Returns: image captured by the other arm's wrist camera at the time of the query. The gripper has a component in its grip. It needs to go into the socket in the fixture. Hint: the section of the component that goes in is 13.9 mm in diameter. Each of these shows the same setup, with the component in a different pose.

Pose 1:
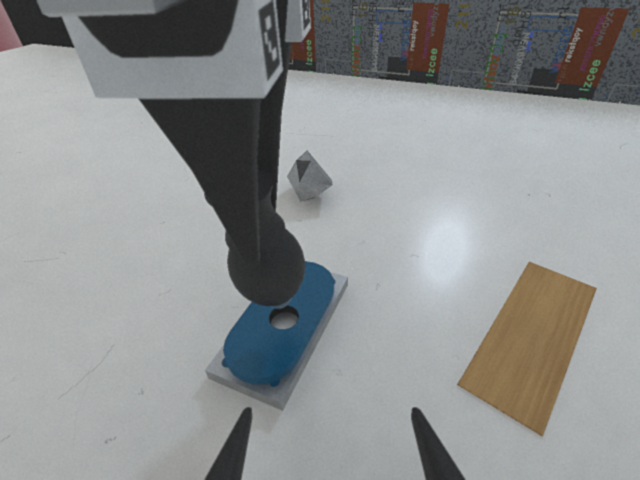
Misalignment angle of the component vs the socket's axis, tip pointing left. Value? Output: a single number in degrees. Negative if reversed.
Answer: -6
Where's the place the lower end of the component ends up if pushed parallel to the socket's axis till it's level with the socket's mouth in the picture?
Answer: (282, 320)
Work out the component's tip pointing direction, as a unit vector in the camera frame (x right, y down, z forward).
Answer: [0.11, 0.65, 0.75]
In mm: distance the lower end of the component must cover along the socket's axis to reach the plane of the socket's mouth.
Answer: 15.8 mm

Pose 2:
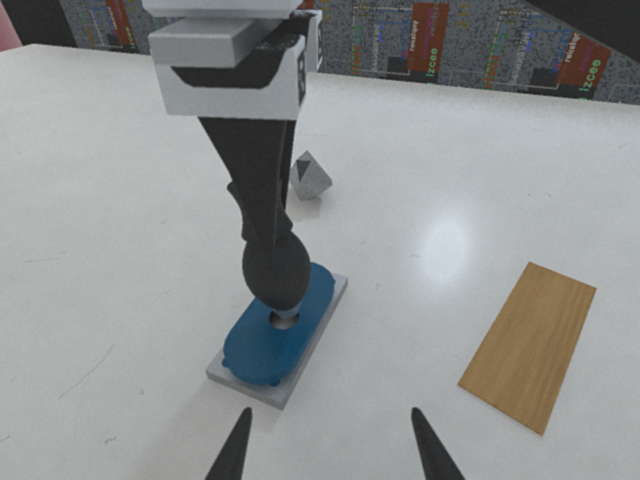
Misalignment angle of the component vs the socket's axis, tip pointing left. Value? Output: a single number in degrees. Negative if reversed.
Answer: -5
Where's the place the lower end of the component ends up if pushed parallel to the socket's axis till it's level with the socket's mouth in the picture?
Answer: (288, 313)
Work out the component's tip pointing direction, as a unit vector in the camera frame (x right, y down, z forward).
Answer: [0.15, 0.85, 0.51]
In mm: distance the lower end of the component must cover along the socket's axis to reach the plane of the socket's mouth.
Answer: 2.3 mm

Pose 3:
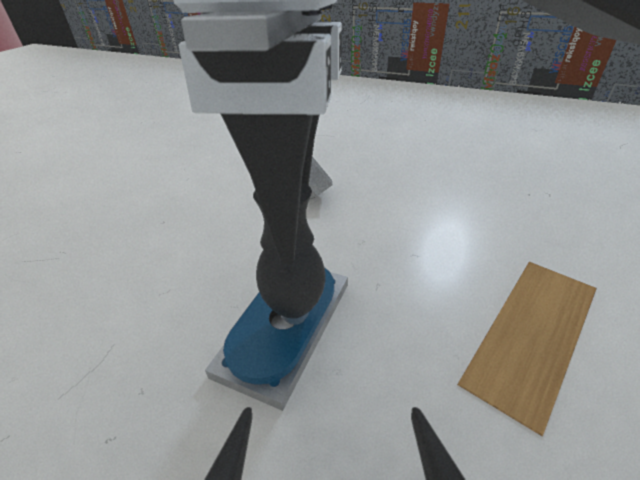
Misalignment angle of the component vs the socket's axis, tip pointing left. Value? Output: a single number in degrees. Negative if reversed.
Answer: +1
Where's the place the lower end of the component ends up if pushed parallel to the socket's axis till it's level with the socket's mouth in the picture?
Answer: (295, 317)
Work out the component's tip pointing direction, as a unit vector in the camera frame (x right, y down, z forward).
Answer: [0.03, 0.81, 0.58]
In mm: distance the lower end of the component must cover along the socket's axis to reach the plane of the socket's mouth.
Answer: 0.5 mm
